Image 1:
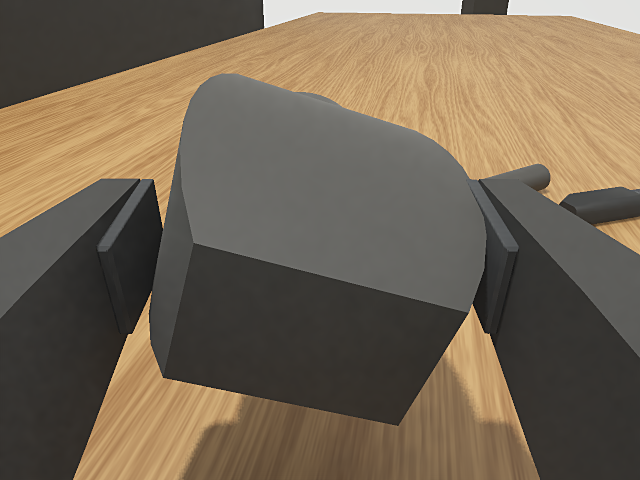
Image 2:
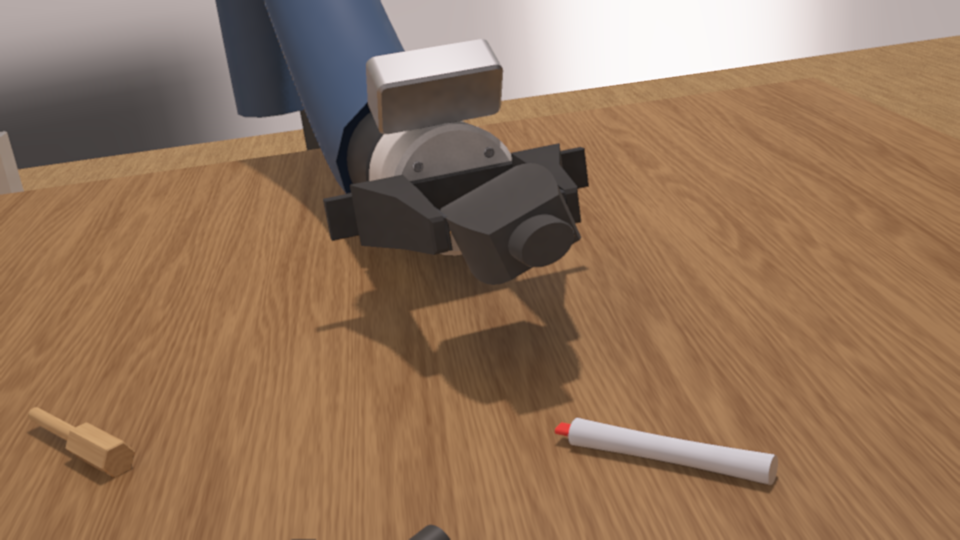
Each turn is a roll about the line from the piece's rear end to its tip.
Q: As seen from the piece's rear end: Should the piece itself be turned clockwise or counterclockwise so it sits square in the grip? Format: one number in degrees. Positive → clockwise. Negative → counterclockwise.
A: -18
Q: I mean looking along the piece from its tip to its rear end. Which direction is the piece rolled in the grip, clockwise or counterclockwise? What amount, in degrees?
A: Counterclockwise, 18°
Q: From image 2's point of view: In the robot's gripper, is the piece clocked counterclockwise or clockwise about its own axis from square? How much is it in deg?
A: Counterclockwise, 18°
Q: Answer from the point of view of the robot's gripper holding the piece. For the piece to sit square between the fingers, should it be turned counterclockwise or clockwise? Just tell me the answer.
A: Counterclockwise
